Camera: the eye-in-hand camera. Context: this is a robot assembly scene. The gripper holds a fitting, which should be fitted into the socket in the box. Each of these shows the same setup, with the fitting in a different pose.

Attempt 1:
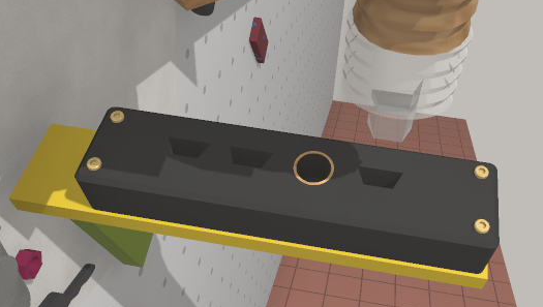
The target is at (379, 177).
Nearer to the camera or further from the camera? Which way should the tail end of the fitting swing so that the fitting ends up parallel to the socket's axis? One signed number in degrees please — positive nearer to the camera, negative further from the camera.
0

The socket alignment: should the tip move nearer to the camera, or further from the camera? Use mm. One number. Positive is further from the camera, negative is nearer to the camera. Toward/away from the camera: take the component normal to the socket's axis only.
0.0
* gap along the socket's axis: 22.8 mm

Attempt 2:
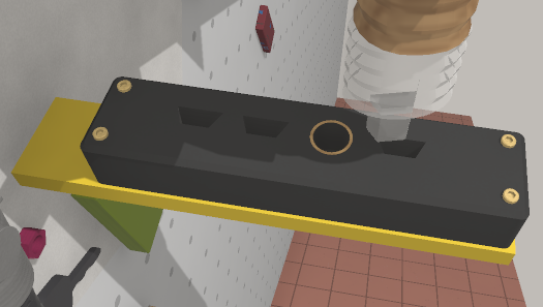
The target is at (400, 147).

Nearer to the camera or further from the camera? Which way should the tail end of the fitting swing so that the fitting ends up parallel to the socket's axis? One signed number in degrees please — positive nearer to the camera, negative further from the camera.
0

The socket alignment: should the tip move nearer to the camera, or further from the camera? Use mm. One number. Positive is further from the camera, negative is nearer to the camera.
3.3
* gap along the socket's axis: 9.4 mm

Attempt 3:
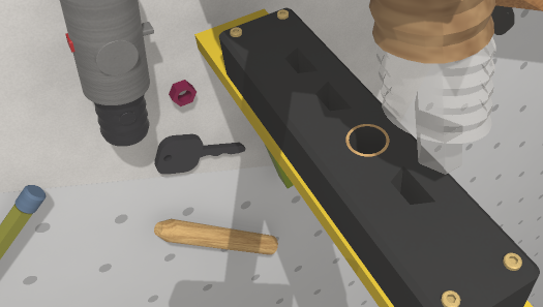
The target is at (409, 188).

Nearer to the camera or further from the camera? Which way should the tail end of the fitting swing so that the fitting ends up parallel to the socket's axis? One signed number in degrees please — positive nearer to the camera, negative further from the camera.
2

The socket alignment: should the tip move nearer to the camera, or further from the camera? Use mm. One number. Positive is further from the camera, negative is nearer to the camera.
-3.6
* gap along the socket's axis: 7.7 mm

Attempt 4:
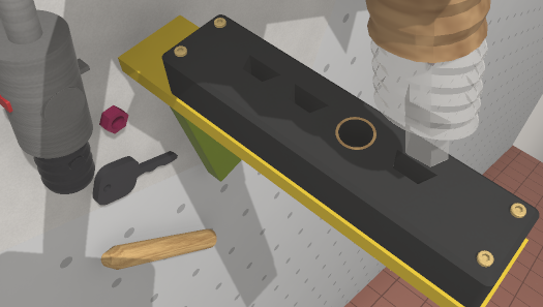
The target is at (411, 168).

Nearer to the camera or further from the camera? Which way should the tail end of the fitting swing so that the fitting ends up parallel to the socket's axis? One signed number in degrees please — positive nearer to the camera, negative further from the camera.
3

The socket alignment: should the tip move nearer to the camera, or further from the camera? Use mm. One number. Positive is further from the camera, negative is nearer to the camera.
5.8
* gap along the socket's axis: 16.3 mm

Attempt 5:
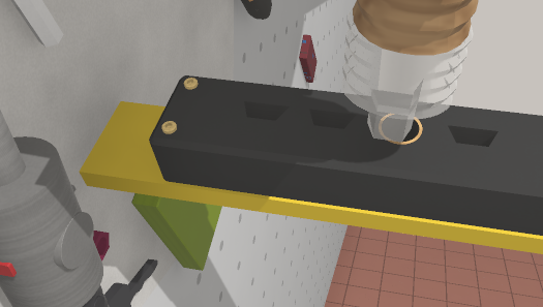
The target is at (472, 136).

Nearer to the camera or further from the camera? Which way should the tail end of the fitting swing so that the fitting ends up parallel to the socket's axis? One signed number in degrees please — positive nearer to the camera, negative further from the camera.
-4

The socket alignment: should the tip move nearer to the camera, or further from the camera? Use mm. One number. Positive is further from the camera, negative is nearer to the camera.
8.4
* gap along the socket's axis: 4.9 mm

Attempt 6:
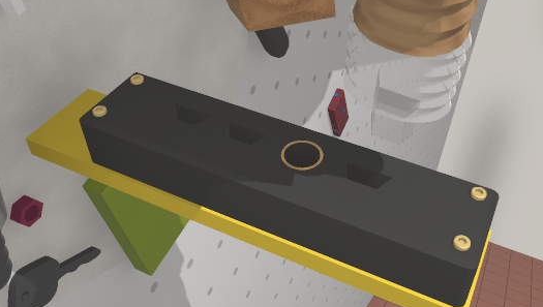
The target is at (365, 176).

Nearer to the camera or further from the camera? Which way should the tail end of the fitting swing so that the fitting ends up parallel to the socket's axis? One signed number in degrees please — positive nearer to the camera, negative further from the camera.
-11

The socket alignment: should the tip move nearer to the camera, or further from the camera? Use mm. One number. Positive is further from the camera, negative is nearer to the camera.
-3.6
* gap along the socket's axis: 14.3 mm
